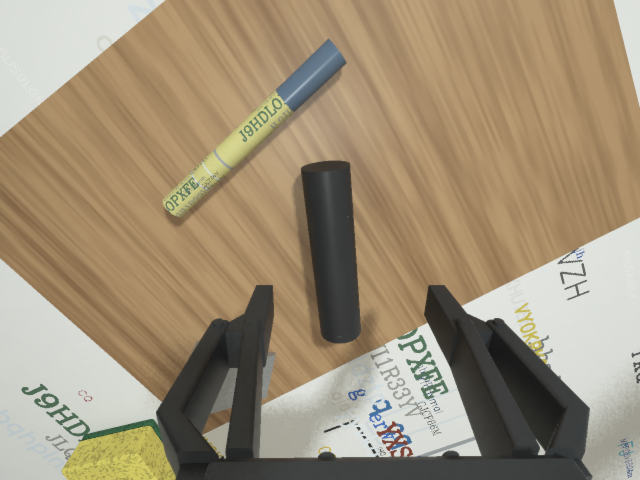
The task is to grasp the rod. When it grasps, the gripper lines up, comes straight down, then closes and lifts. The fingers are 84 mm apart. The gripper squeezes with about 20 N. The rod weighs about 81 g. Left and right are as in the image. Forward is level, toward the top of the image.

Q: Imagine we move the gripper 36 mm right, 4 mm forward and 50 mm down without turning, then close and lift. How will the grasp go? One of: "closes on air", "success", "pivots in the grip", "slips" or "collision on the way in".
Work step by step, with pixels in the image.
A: Open fingertips: [334, 252] and [458, 253]
Their height above the table: 17 mm
Way in: a finger hits the rod at [333, 247].
Answer: collision on the way in

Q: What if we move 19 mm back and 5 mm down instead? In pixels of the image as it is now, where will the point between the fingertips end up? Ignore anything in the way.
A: [348, 323]

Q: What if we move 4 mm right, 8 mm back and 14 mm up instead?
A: [360, 328]
